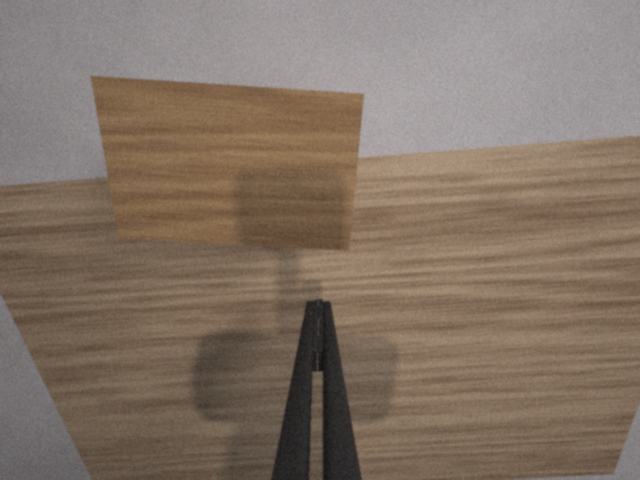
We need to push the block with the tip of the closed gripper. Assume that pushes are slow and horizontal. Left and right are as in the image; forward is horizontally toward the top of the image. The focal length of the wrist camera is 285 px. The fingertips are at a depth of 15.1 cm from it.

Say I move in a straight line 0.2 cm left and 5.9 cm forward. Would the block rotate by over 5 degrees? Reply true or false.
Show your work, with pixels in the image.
The push goes from [318, 309] to [313, 197].
In the image, it goes mostly up.
The center of mass is at [256, 163]. Projected to the push's height, it's at [249, 166].
The push's line passes right of the center of mass.
Pushing up, right of the center of mass, turns it counterclockwise.
Answer: true

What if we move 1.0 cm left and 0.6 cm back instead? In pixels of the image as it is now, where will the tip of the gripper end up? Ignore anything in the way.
[300, 319]

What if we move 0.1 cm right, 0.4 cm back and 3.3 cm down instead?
[320, 286]
